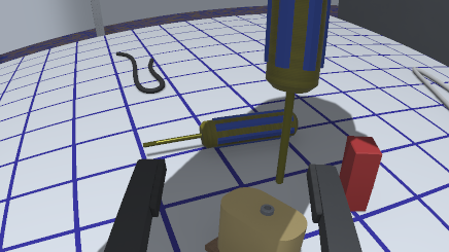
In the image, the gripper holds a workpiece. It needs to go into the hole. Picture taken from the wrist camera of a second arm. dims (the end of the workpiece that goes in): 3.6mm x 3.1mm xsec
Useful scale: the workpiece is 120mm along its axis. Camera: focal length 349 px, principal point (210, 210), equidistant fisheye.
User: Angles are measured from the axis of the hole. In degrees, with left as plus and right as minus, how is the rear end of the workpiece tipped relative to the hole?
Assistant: +2°

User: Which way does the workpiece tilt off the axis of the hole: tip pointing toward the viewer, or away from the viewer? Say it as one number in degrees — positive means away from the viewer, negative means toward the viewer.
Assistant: -1

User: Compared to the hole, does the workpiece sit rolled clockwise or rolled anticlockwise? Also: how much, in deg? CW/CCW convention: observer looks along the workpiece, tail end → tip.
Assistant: Can't tell exactly from this view: probably between 16 deg clockwise and 38 deg anticlockwise. I'd look again from closer, or from another side.

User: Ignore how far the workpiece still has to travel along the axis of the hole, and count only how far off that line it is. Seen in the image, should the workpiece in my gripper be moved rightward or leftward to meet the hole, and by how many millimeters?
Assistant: Leftward, 3.2 mm
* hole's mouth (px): (267, 207)
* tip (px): (279, 182)
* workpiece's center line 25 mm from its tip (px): (286, 131)
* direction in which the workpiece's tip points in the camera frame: [-0.02, 0.81, 0.59]
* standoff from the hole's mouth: 14.5 mm
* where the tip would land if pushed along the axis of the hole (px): (274, 207)
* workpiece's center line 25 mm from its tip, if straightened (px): (287, 132)
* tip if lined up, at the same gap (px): (272, 182)
